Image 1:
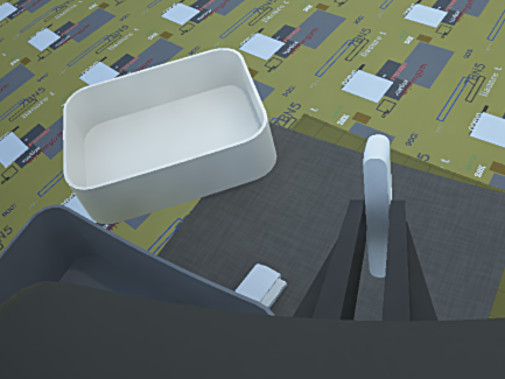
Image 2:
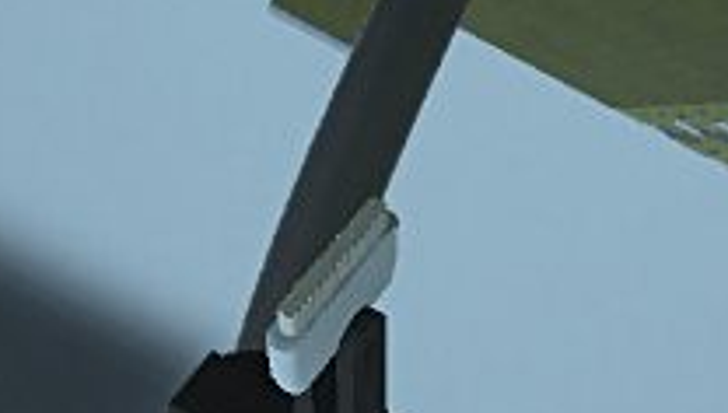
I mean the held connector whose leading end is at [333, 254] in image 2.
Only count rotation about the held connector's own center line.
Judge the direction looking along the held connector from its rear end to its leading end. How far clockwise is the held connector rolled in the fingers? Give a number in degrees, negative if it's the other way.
-1.8
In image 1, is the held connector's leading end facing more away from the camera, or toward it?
Away
